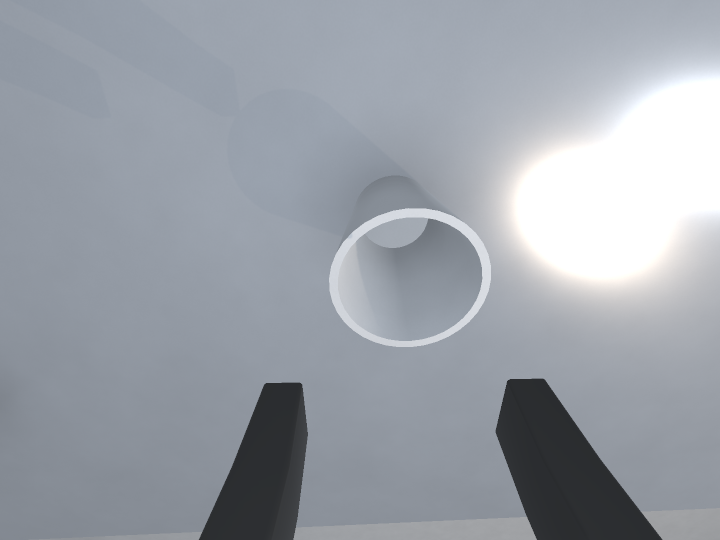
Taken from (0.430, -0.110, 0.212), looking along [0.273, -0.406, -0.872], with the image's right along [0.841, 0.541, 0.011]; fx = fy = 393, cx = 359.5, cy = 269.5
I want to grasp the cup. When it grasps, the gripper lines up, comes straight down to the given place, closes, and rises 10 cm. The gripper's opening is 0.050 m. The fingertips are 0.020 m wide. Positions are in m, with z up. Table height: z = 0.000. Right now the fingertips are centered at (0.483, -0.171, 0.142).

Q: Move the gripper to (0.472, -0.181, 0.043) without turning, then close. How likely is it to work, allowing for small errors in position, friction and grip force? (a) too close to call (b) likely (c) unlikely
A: b
